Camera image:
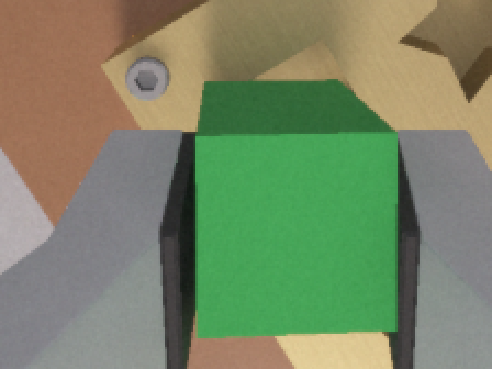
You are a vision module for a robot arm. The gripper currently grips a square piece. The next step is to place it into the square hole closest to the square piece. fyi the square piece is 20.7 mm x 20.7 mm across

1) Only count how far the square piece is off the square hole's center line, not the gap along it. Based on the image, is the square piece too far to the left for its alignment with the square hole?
Yes
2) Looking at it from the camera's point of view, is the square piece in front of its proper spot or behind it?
behind
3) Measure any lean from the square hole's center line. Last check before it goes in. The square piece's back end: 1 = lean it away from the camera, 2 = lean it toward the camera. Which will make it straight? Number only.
1
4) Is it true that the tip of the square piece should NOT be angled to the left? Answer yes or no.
yes
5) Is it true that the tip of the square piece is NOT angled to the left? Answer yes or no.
no
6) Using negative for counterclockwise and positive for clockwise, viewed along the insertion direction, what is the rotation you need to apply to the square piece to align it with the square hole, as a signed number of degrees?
-31°
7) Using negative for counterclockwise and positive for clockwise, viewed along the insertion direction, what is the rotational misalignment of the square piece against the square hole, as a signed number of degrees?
+31°
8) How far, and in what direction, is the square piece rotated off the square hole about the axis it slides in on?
31 degrees clockwise
